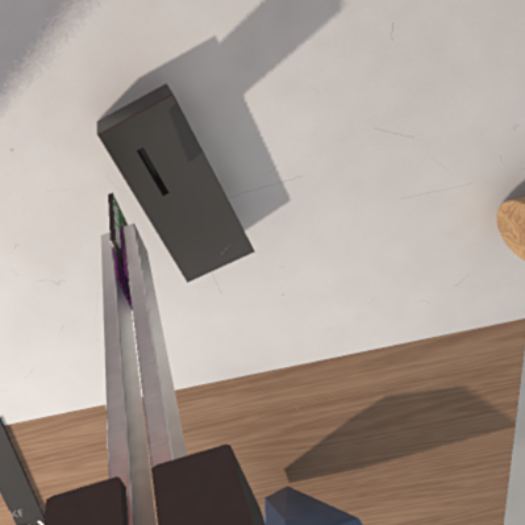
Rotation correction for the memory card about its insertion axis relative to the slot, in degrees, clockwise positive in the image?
-6

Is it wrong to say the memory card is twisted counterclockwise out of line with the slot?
Yes

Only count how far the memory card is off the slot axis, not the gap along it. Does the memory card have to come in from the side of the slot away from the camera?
Yes

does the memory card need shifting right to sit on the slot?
yes

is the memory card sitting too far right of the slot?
no
